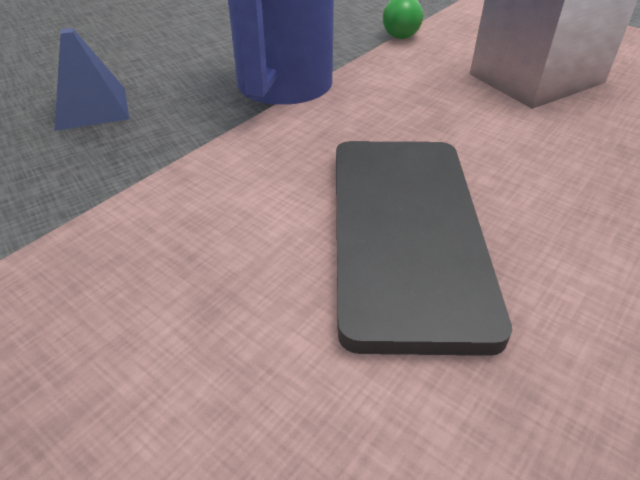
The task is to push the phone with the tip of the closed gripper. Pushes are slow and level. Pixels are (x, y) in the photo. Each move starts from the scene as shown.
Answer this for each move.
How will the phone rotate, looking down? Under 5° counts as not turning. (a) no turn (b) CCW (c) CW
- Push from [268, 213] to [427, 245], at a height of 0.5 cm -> b
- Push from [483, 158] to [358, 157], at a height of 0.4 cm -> b
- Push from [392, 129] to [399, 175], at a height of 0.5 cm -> a
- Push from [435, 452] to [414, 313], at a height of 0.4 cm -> a
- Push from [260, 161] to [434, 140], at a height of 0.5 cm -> c
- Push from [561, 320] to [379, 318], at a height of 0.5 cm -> c
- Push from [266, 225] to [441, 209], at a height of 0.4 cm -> c
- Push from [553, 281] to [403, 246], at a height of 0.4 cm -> c
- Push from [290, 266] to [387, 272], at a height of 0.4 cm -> b
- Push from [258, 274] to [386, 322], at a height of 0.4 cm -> b
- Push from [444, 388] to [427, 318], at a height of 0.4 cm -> a
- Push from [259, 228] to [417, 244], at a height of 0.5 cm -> b
